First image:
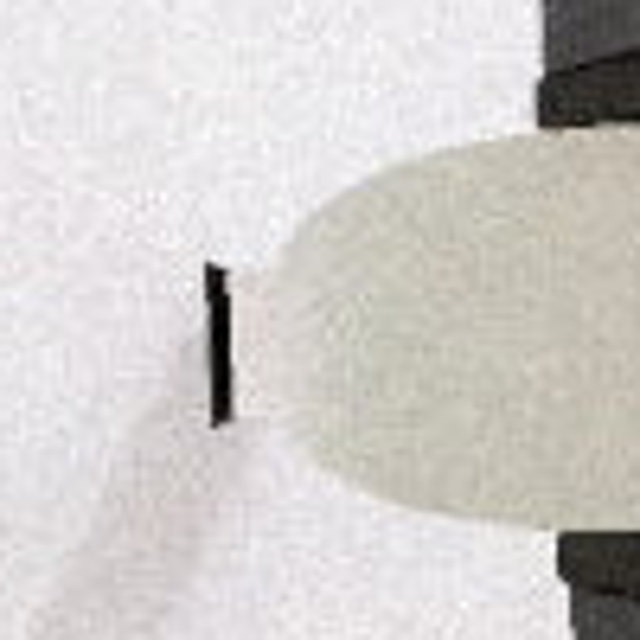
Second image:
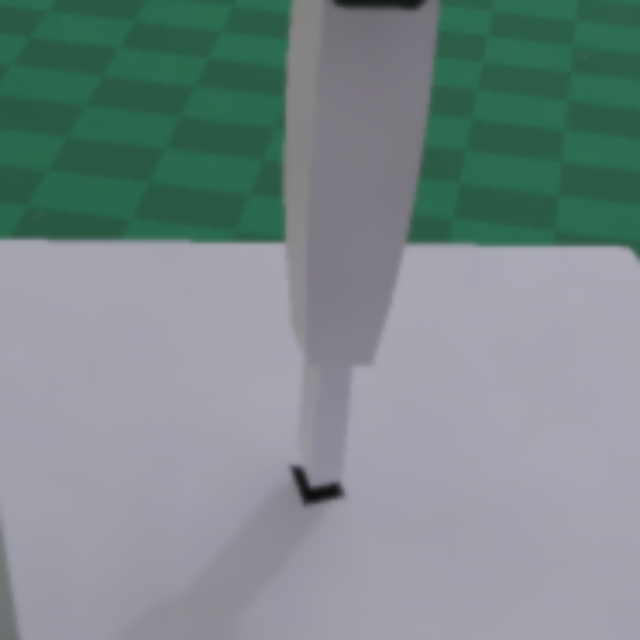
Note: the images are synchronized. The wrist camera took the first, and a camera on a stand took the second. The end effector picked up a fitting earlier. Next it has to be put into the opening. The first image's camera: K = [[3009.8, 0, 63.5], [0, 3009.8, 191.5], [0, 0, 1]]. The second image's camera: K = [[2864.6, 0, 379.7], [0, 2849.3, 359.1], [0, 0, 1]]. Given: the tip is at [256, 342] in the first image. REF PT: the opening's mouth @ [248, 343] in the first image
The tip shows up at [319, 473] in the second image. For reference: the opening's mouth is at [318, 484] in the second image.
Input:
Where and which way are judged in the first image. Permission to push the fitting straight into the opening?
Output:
Yes. It's lined up and straight, so push it straight in.
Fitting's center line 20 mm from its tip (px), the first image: [418, 335]
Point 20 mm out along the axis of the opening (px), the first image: [408, 336]
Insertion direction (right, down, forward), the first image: [-0.24, 0.06, 0.97]
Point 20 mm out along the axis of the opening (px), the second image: [339, 260]
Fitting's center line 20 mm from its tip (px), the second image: [340, 248]
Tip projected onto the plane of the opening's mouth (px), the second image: [318, 484]
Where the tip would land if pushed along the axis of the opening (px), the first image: [248, 343]
